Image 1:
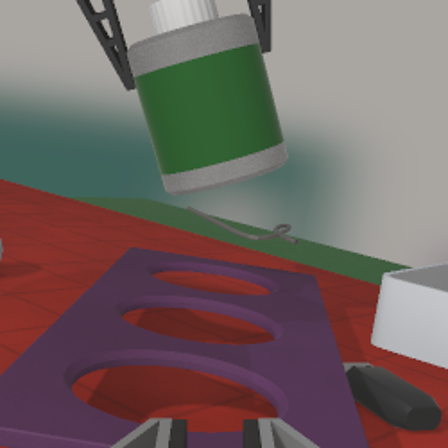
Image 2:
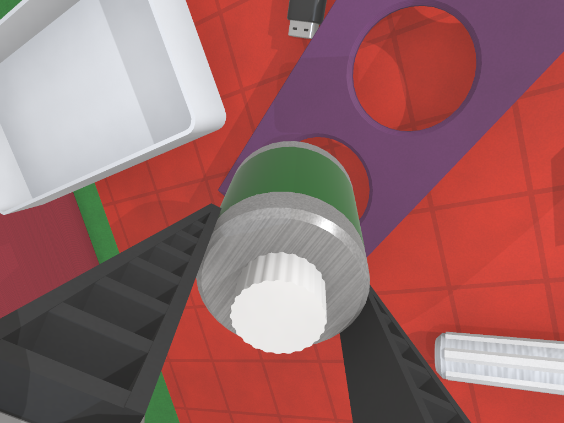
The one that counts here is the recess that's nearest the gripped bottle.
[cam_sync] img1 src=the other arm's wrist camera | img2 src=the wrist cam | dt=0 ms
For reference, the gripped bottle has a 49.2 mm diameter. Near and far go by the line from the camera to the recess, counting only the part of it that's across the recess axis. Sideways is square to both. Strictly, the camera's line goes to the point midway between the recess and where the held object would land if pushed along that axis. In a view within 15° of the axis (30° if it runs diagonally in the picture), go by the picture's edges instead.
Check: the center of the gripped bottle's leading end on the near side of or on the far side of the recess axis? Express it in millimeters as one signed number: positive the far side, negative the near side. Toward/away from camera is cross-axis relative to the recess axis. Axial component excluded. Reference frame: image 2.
-5.9
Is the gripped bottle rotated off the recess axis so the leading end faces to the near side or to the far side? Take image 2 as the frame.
far side
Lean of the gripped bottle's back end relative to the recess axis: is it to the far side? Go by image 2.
no
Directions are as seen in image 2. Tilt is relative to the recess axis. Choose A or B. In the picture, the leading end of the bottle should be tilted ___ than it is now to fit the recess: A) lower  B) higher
A
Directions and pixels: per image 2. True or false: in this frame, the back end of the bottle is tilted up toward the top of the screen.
False
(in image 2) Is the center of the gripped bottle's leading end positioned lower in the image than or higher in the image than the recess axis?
higher
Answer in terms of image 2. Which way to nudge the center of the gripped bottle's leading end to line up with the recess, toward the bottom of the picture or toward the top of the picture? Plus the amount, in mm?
down, 2.6 mm
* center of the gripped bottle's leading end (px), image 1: (227,178)
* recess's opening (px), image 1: (212,277)
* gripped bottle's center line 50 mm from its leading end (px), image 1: (193,50)
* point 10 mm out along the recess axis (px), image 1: (216,253)
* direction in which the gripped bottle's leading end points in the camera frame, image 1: [0.26, 0.95, 0.19]
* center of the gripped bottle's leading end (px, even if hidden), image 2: (291,198)
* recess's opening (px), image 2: (318,188)
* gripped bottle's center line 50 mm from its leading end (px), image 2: (283,272)
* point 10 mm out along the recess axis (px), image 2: (310,193)
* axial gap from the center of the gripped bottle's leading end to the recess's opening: 40.9 mm
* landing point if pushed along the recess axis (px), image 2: (324,178)
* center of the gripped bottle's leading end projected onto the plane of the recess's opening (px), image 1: (212,280)
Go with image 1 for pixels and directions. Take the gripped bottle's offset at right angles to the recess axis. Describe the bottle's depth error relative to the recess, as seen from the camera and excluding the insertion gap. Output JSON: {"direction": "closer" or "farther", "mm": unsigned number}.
{"direction": "closer", "mm": 6.5}
